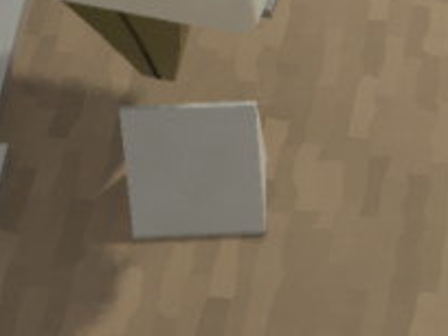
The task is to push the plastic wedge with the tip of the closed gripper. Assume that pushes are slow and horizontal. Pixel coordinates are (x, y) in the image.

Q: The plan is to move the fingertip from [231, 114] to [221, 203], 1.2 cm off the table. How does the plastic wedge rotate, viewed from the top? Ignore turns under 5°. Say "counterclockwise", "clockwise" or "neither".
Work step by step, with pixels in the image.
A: In the image, it goes mostly down.
The center of mass is at [197, 167]. Projected to the push's height, it's at [198, 172].
The push's line passes right of the center of mass.
Pushing down, right of the center of mass, turns it clockwise.
Answer: clockwise
